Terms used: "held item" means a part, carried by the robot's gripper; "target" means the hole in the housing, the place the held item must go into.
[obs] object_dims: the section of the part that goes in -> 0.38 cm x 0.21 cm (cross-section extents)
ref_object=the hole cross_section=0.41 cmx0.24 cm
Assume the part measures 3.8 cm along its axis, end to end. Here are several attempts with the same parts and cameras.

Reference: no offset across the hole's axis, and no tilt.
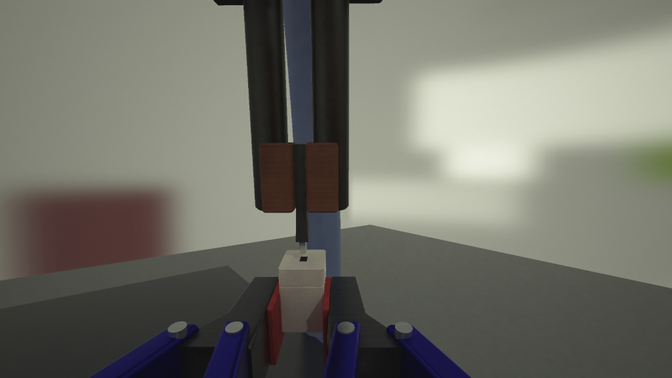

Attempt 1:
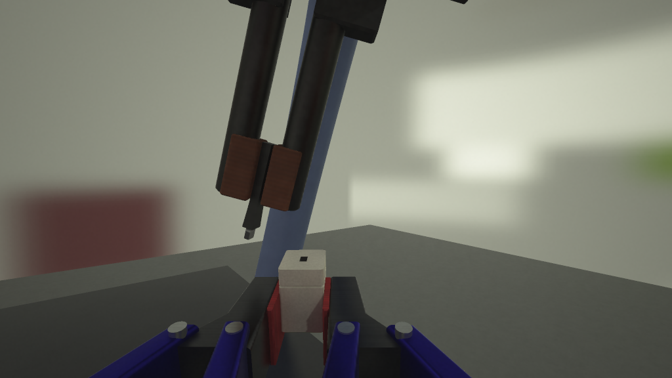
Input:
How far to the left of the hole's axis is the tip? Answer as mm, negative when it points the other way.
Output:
19.9
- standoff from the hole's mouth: 4.0 mm

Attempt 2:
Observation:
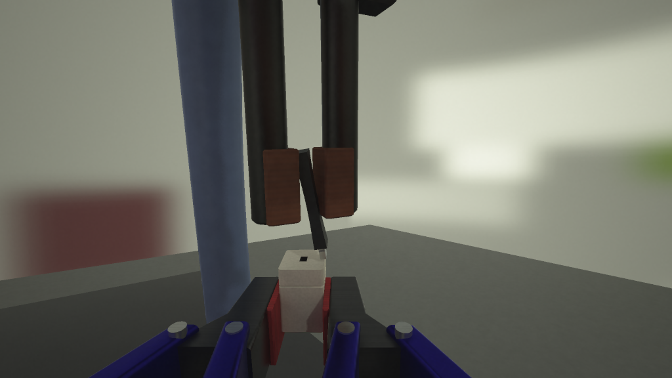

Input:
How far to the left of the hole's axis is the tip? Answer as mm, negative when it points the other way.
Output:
-7.2

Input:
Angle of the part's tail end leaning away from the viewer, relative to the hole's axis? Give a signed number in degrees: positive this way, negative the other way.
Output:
-7
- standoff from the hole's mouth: 1.5 mm

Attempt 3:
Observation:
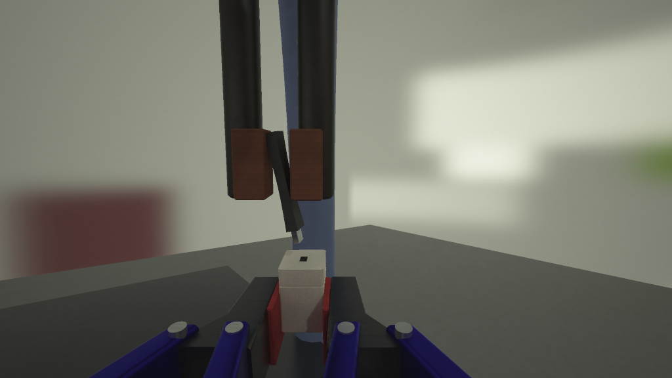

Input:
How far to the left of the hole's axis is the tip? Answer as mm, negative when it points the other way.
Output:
1.6

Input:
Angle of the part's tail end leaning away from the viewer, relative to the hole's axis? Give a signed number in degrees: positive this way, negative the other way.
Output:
2
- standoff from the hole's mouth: 7.2 mm

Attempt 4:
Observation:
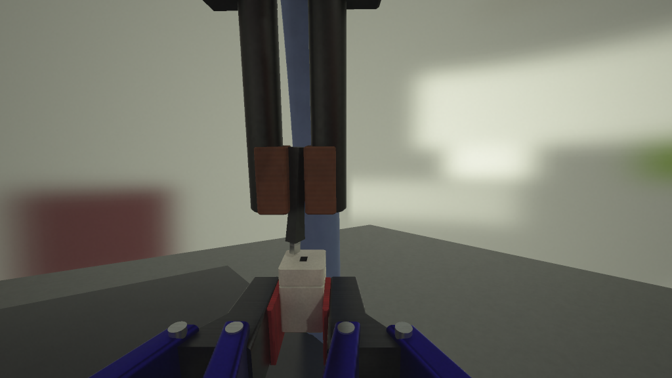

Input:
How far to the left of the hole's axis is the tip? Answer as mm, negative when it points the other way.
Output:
3.1
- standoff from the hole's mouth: 1.6 mm

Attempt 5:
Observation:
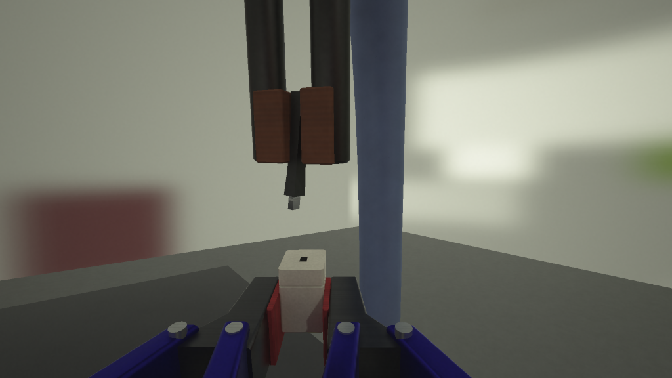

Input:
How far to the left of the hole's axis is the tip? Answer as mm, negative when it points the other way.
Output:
2.9

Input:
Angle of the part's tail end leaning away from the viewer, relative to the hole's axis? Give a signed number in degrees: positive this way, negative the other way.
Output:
1
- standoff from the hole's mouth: 19.1 mm

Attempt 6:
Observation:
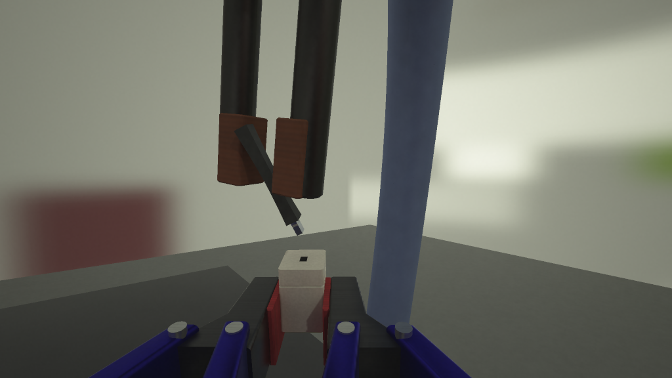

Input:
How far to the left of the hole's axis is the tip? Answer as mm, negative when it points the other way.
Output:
0.7
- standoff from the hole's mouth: 11.8 mm

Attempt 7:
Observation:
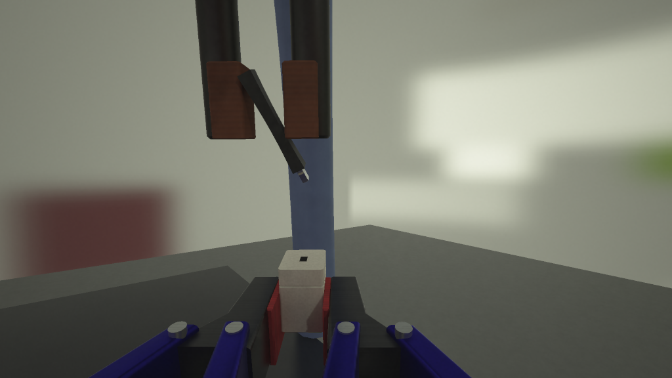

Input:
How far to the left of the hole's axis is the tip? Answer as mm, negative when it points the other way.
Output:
-1.6

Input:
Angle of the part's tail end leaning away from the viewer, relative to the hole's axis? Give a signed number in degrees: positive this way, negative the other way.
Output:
-10
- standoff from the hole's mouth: 28.6 mm
